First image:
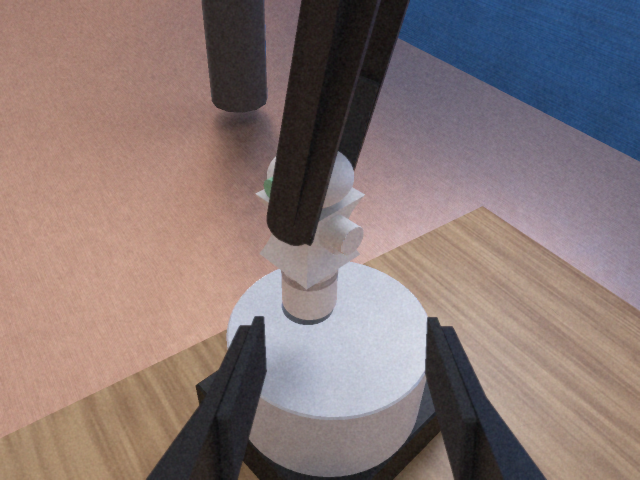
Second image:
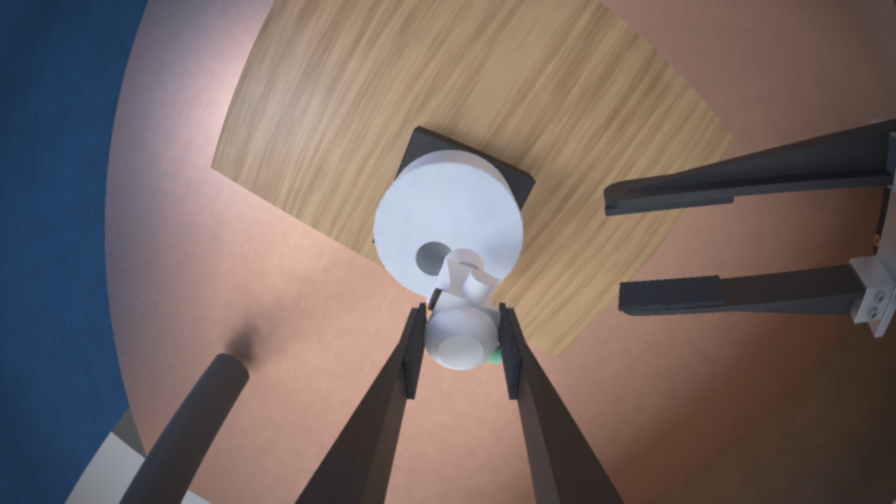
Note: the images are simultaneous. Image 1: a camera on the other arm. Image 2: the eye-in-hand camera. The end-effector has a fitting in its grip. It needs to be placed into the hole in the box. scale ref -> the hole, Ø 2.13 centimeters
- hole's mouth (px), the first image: (307, 305)
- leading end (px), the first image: (309, 300)
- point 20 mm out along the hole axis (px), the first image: (308, 269)
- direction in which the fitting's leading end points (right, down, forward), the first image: [-0.02, 0.77, 0.64]
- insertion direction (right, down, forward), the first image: [-0.02, 0.76, 0.65]
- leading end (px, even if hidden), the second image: (463, 265)
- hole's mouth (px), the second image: (434, 259)
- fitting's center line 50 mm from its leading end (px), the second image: (461, 333)
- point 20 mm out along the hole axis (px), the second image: (431, 277)
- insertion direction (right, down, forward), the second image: [0.04, -0.45, 0.89]
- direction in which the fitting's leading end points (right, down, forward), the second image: [0.05, -0.46, 0.89]
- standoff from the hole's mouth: 20.7 mm
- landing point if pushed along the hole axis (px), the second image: (463, 247)
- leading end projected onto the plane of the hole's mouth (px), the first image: (308, 337)

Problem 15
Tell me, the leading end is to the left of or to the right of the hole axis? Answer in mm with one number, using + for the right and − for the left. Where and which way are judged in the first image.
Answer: 0.6

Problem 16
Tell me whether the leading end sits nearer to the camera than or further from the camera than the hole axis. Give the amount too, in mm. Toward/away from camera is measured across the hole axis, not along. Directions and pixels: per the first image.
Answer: nearer, 17.1 mm

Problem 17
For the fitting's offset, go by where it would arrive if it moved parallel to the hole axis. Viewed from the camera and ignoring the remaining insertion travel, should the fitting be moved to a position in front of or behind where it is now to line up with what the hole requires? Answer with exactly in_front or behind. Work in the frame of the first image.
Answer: behind

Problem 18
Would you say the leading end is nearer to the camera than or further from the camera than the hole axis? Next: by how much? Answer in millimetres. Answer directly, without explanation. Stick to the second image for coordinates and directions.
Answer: nearer, 8.6 mm

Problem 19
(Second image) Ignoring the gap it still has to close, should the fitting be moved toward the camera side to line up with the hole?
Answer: No
